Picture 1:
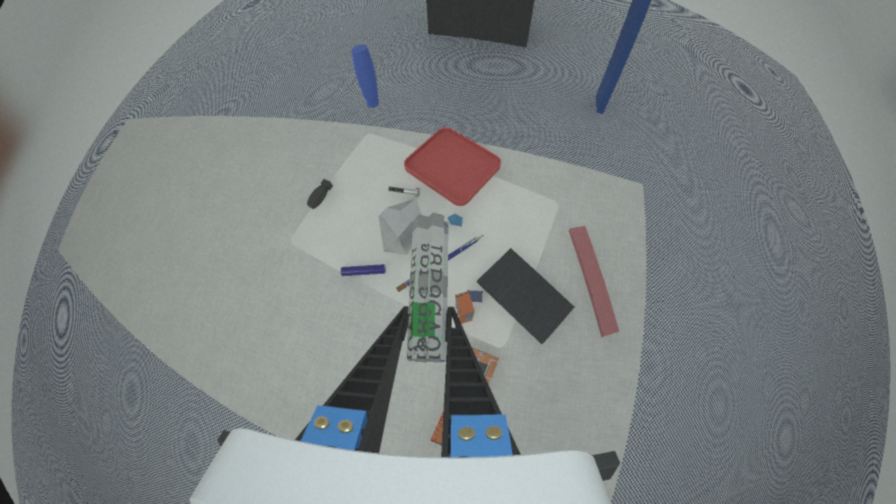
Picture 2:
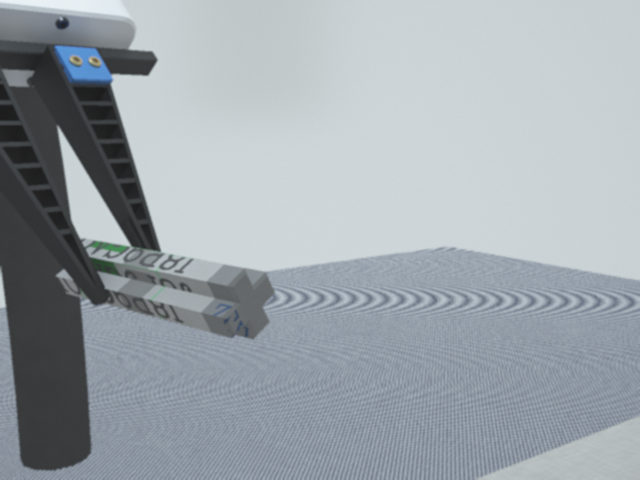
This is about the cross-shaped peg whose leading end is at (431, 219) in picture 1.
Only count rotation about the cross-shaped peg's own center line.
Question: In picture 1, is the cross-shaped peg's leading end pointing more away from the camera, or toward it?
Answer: away

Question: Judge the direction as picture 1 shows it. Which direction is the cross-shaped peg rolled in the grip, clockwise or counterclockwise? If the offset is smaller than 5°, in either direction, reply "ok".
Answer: clockwise

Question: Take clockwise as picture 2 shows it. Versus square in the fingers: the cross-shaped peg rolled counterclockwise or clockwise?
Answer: counterclockwise
